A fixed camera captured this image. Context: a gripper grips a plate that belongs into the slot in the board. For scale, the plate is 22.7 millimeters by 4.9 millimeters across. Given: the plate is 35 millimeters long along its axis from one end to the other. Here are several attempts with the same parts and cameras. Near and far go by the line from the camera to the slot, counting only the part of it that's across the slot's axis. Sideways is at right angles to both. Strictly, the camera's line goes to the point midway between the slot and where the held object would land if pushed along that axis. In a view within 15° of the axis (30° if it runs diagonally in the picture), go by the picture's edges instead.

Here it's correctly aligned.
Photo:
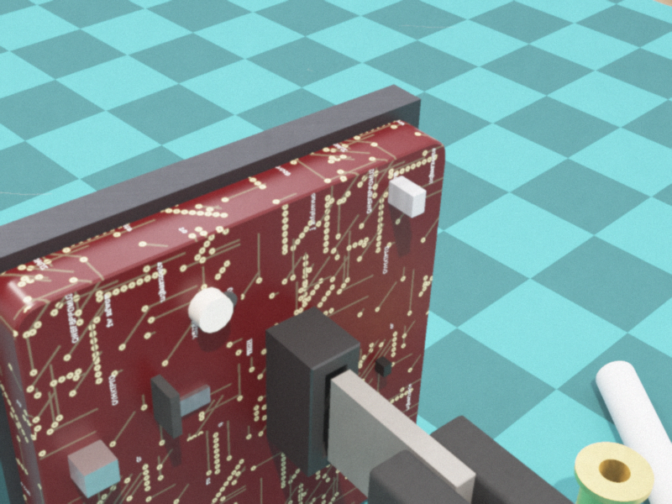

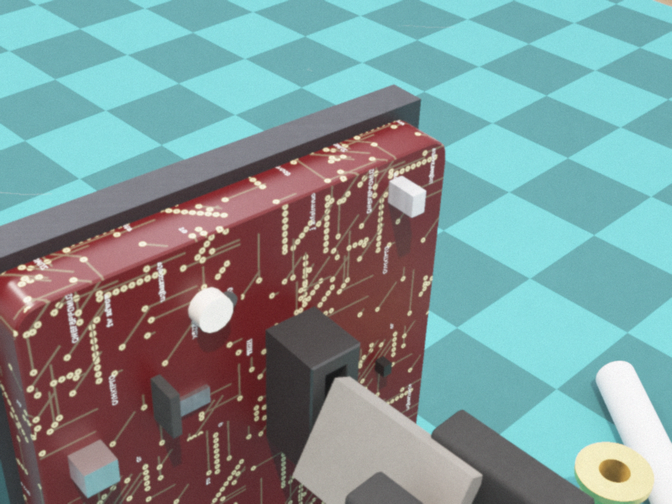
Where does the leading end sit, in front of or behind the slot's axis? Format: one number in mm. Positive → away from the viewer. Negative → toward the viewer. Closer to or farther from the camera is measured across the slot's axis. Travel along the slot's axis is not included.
-3
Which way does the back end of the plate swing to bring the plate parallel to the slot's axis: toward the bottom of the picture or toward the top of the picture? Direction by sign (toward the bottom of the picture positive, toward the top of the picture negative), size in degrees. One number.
4.0
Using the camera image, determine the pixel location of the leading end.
(320, 425)
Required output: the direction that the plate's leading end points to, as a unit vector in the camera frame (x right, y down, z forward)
[-0.71, -0.44, 0.55]

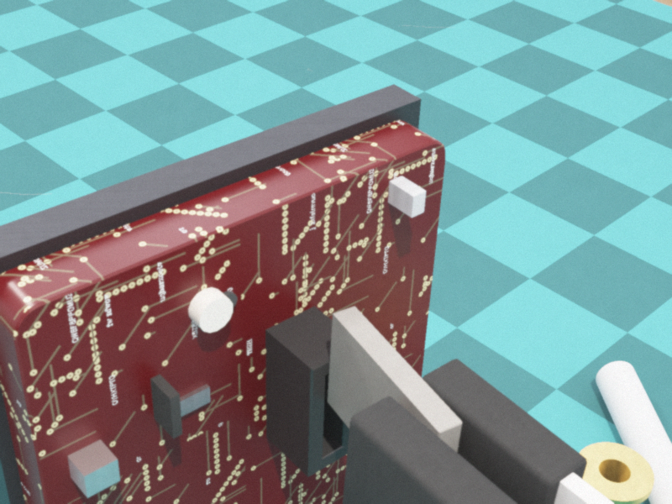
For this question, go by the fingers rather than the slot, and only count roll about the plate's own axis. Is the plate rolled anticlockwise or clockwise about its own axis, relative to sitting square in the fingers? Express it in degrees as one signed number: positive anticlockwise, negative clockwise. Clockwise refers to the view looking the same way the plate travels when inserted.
0.0
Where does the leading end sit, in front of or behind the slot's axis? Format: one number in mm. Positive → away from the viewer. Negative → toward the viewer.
-13
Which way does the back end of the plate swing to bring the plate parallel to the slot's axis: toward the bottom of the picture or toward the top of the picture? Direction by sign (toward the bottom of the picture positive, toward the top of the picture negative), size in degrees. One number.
-7.7
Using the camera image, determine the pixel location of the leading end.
(340, 354)
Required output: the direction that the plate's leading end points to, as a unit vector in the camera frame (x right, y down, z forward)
[-0.51, -0.52, 0.69]

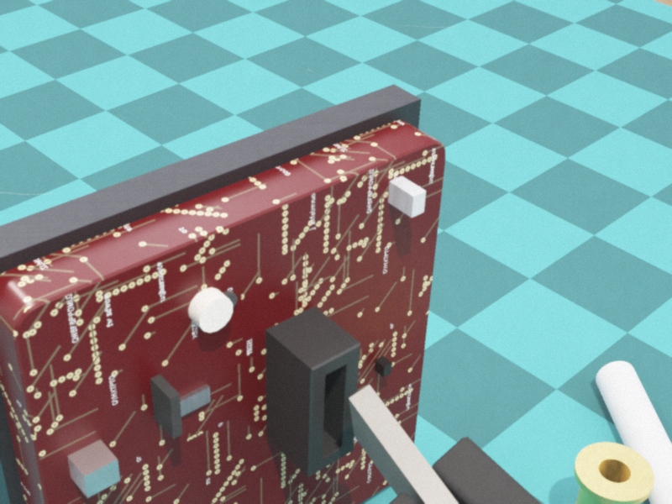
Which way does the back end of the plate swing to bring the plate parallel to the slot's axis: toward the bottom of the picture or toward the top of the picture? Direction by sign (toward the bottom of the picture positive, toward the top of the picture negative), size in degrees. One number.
-12.5
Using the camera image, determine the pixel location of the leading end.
(361, 410)
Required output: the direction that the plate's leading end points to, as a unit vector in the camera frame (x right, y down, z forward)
[-0.56, -0.71, 0.42]

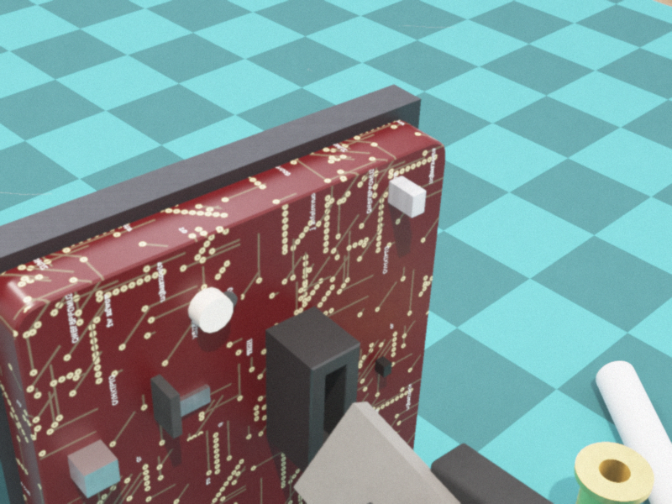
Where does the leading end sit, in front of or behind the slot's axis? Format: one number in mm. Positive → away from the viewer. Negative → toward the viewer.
-1
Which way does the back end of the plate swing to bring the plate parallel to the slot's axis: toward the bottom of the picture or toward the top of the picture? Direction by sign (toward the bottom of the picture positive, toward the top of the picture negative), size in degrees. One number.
-5.6
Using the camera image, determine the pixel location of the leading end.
(329, 444)
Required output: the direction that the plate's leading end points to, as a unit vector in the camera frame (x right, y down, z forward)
[-0.62, -0.61, 0.49]

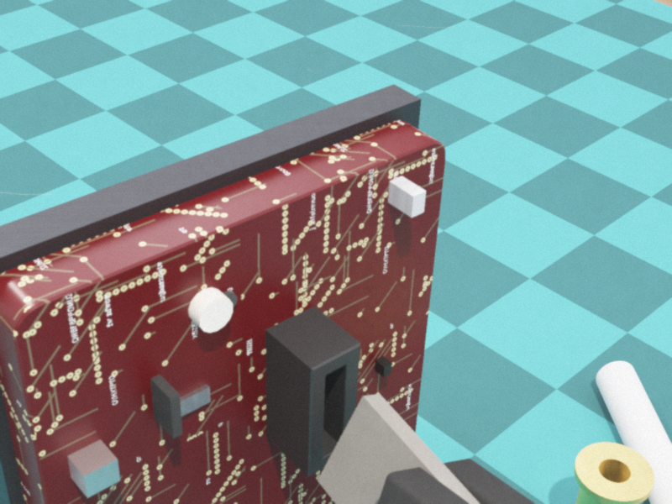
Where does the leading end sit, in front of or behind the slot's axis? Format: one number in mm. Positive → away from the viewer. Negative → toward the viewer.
3
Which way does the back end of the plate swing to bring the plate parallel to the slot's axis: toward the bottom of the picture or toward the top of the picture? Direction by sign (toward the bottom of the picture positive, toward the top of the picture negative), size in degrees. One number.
-6.9
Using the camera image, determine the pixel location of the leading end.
(347, 437)
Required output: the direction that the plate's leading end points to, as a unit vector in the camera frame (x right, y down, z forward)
[-0.57, -0.57, 0.60]

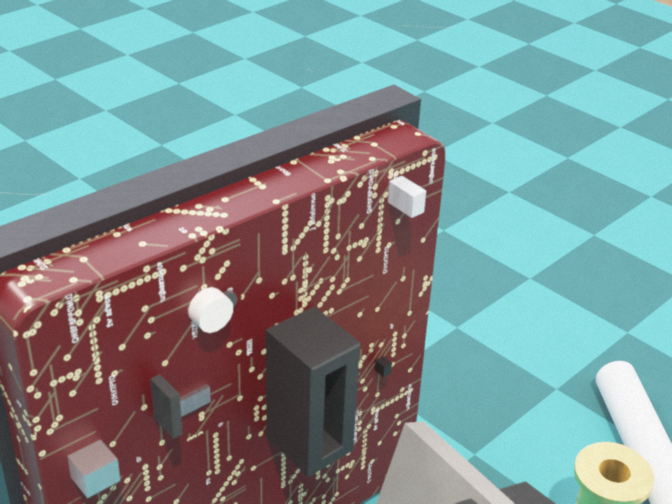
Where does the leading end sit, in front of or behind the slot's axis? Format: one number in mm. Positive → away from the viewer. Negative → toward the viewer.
2
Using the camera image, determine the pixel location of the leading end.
(396, 471)
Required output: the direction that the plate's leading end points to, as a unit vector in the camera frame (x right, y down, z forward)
[-0.53, -0.42, 0.74]

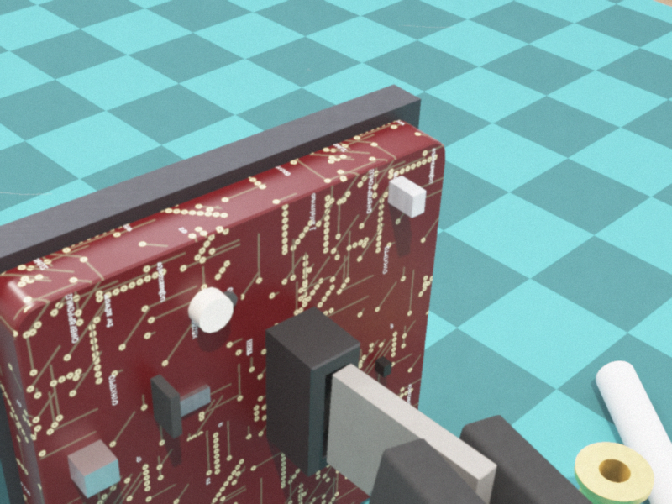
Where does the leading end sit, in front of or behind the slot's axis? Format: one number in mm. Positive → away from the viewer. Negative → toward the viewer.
-10
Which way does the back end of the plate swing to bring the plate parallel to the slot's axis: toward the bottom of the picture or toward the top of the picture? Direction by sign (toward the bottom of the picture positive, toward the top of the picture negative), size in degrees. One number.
4.1
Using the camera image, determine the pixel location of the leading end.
(337, 413)
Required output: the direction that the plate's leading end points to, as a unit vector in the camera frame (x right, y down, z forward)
[-0.70, -0.43, 0.56]
